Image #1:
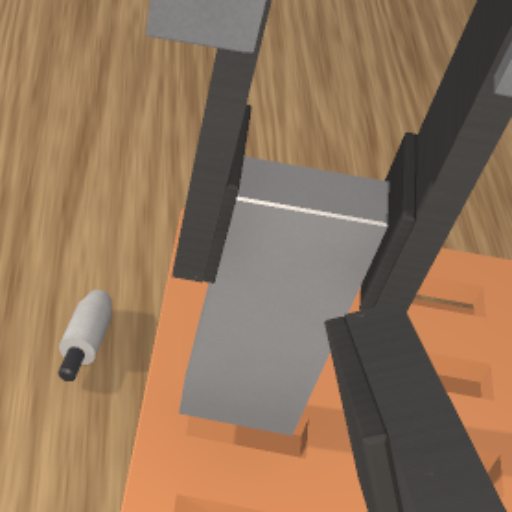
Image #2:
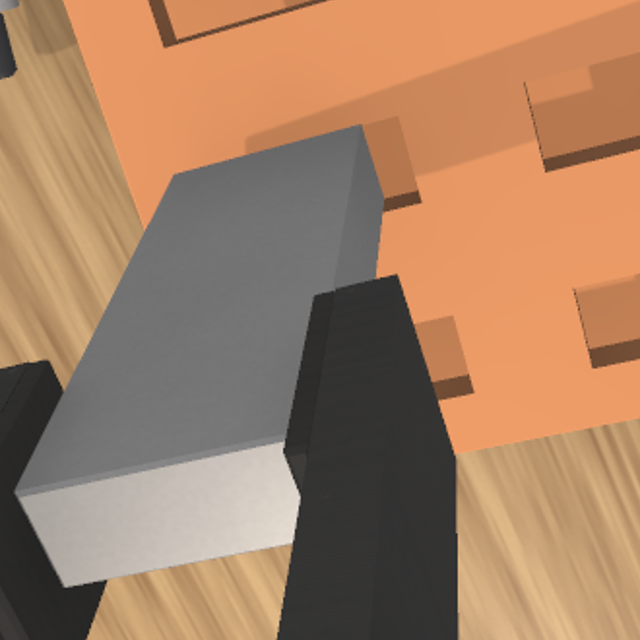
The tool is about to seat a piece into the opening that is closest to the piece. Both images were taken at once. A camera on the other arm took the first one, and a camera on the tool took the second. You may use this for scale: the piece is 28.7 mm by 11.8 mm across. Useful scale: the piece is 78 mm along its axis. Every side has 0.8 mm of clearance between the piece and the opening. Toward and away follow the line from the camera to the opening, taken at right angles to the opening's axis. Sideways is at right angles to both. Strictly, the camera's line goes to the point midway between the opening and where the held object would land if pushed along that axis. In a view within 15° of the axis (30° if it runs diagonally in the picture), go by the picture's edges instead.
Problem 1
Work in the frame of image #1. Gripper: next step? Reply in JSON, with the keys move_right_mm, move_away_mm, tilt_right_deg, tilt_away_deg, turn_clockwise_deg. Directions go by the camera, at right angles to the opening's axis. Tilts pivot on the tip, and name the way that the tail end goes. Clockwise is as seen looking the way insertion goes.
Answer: {"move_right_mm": 4.0, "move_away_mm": -1.7, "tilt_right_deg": -1, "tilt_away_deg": 7, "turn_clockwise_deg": 0}
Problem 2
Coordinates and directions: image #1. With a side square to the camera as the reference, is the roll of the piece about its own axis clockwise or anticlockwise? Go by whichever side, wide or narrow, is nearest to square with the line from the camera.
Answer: anticlockwise
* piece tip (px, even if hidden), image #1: (237, 406)
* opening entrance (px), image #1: (247, 426)
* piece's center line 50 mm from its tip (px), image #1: (280, 281)
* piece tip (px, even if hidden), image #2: (278, 185)
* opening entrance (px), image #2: (311, 185)
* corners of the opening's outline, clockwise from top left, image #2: (203, 167), (398, 115), (422, 202), (230, 250)
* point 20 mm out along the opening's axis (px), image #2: (291, 225)
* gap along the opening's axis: 4.4 mm
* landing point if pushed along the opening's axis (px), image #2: (283, 177)
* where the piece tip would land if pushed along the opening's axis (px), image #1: (234, 416)
